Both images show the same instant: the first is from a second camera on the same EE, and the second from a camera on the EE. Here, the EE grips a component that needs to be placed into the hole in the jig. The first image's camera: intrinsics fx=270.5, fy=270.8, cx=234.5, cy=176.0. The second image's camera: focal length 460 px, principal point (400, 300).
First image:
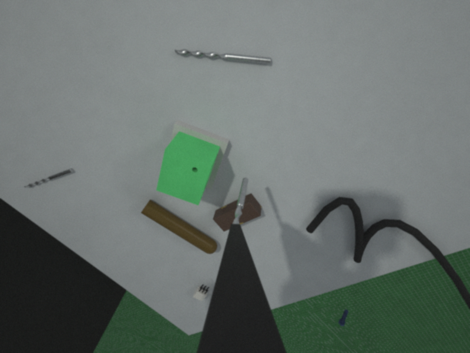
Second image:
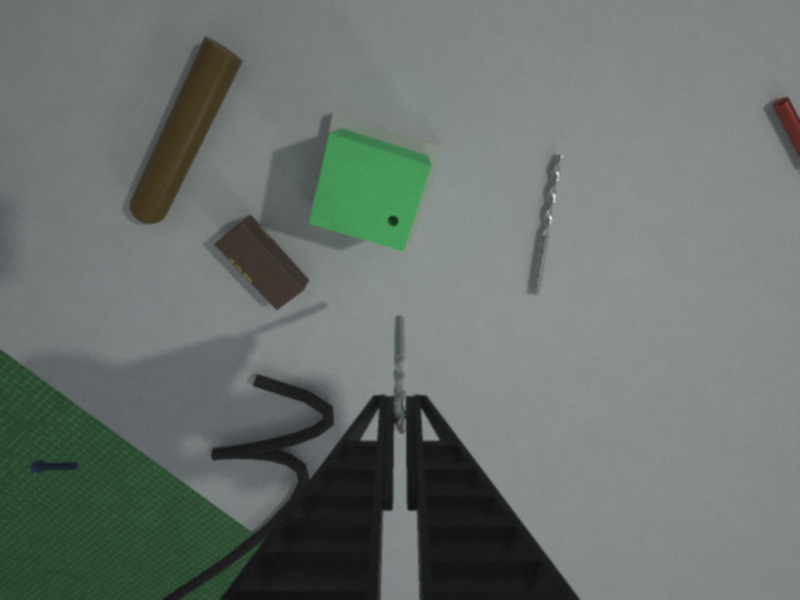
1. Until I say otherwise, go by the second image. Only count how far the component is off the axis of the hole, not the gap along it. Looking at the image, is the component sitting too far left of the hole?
No
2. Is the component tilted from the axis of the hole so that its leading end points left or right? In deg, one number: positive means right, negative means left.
-1
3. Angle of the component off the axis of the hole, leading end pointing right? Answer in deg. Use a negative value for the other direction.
-1
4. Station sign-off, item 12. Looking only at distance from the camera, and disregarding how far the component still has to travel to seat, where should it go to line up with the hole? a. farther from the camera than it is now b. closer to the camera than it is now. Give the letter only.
b
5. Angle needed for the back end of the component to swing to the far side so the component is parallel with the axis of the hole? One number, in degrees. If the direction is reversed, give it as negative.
0
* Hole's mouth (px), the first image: (194, 169)
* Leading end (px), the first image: (245, 179)
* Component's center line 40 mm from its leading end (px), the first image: (236, 223)
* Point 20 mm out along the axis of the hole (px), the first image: (185, 187)
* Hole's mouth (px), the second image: (392, 221)
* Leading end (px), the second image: (399, 319)
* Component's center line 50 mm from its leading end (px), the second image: (399, 403)
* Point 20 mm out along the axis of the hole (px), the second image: (390, 236)
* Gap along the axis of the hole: 8.7 mm
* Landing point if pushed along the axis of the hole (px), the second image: (399, 309)
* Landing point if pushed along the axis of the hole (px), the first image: (247, 172)
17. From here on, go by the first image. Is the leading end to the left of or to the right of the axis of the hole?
Right
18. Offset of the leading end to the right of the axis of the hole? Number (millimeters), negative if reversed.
32.0
